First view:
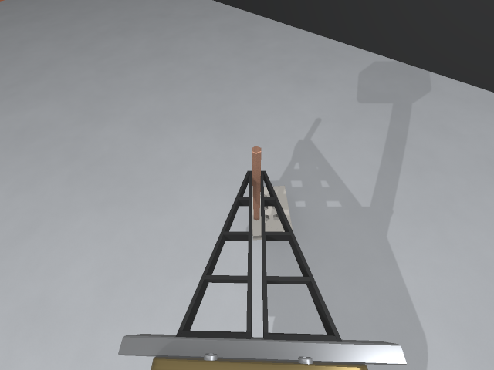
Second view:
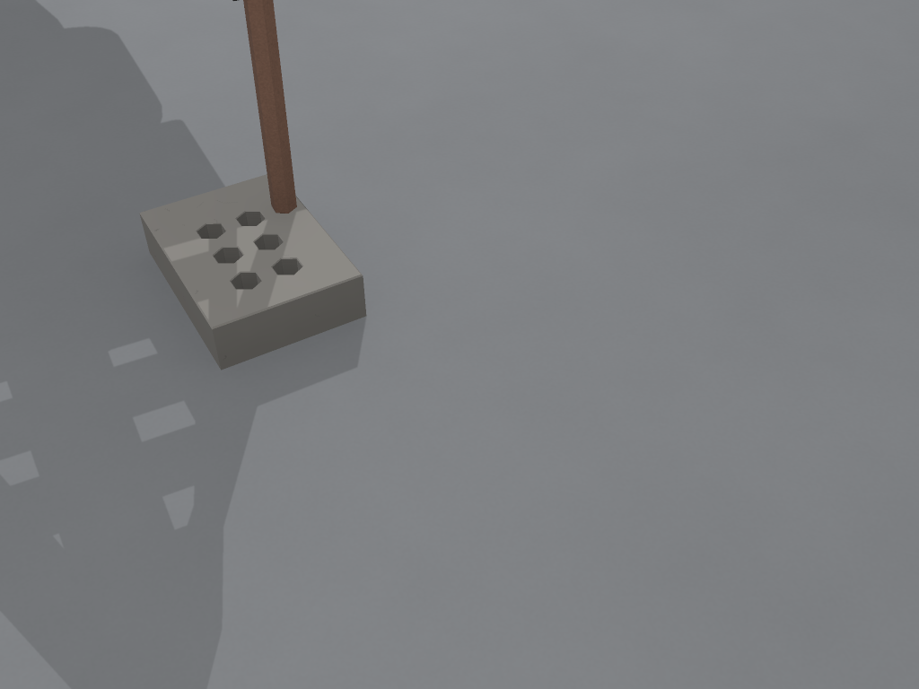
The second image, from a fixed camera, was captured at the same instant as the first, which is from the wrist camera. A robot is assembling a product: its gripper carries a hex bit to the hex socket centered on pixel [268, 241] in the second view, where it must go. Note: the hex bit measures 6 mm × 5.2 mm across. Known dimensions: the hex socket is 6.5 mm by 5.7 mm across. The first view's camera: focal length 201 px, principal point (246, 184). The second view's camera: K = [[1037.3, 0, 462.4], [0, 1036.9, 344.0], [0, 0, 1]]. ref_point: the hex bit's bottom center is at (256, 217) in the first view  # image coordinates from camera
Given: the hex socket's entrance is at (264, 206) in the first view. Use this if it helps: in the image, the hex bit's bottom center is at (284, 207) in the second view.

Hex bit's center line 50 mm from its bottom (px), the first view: (256, 185)
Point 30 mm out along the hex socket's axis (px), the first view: (266, 189)
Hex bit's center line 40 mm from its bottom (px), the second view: (264, 49)
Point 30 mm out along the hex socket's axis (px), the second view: (249, 121)
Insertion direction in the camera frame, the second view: [0.00, 0.74, 0.67]
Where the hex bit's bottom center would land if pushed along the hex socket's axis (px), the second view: (284, 208)
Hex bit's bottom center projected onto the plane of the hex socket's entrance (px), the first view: (256, 217)
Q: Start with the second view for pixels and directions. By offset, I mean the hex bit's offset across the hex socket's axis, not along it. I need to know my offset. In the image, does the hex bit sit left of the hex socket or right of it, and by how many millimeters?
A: Right of it, 5 mm
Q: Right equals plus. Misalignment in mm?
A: 5 mm
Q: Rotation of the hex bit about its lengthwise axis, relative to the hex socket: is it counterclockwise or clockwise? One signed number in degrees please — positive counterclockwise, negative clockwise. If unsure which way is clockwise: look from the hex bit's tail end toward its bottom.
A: -4.2
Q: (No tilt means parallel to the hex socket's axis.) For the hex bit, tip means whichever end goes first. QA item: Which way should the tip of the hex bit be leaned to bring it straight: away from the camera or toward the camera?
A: The tip should be leaned 2.5° toward the camera.
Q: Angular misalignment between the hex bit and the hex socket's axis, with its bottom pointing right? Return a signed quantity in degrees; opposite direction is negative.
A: -0.7
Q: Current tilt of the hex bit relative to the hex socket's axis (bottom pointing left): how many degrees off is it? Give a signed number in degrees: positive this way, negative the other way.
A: 0.7
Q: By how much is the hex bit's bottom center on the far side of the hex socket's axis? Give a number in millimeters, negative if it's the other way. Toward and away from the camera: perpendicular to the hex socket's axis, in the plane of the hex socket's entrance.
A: 12
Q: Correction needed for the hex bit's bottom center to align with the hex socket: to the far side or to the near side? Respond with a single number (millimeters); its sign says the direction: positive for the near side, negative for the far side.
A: 12
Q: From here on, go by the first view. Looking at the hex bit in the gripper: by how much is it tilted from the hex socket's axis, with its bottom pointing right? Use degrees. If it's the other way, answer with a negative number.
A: 0.3
